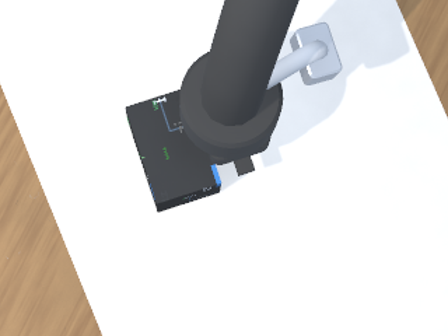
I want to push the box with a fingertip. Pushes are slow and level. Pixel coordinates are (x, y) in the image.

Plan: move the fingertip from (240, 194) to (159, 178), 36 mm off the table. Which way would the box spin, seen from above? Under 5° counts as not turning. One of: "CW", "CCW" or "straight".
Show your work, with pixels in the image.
In the image, it goes mostly left.
The center of mass is at (173, 150).
The push's line passes below the center of mass.
Pushing left, below the center of mass, turns it clockwise.
Answer: CW
